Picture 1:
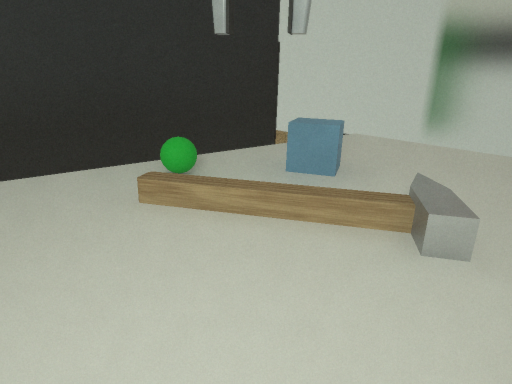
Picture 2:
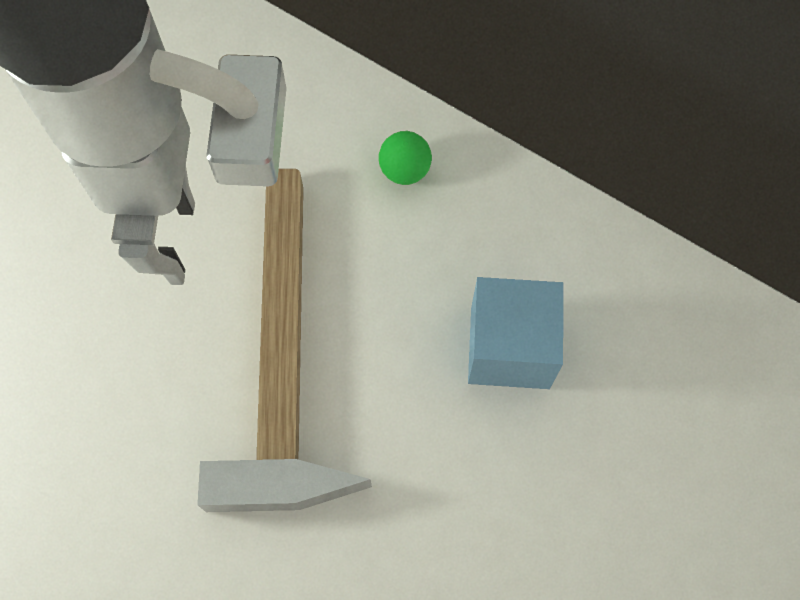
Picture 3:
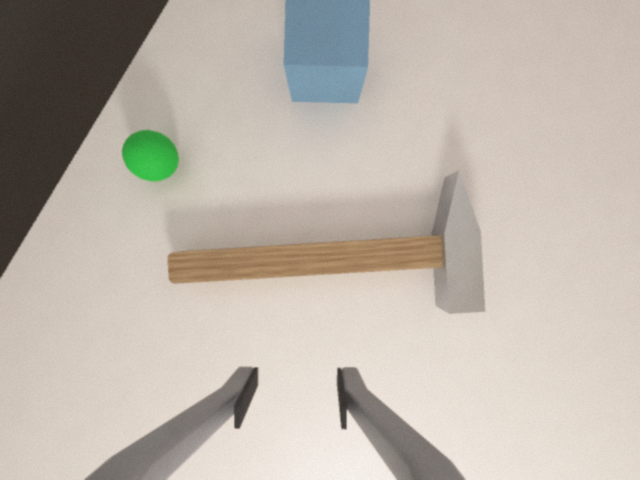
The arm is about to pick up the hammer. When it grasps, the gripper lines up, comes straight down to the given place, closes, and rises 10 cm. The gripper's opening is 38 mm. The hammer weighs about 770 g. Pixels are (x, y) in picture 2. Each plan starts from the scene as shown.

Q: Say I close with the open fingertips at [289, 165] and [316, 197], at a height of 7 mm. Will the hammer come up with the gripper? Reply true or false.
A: false

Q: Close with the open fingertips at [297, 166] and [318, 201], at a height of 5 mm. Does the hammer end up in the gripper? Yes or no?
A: No
